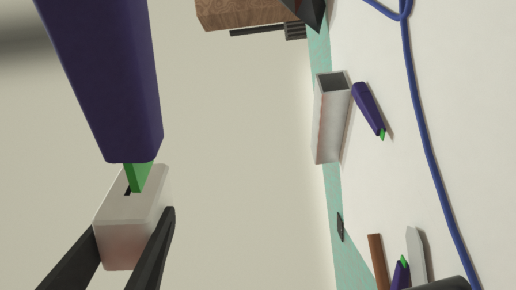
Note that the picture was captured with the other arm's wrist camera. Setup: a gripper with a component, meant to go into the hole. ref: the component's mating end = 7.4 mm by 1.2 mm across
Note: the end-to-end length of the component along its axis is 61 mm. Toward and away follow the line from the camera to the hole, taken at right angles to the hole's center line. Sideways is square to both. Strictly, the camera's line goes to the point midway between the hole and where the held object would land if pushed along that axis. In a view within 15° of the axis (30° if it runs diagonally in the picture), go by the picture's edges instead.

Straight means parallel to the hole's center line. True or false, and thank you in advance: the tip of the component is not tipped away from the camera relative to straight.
False

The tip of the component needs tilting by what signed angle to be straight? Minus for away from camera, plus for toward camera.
+8°

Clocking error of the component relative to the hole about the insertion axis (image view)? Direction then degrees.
CW 4 deg

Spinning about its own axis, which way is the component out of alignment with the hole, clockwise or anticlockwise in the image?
It's out clockwise.

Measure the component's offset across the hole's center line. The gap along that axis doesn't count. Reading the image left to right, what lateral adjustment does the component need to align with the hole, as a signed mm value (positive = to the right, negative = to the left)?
-3 mm

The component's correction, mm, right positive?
-3 mm

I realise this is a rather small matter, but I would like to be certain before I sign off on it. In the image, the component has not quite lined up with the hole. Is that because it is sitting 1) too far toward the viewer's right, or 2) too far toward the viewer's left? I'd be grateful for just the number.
1

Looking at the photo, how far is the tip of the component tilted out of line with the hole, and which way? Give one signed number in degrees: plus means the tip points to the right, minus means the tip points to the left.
5°

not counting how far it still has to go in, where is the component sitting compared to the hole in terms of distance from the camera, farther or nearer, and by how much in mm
nearer, 79 mm

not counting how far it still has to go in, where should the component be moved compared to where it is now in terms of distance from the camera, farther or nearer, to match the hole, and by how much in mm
farther, 79 mm

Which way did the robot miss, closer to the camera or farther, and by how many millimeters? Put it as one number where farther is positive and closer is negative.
-79 mm
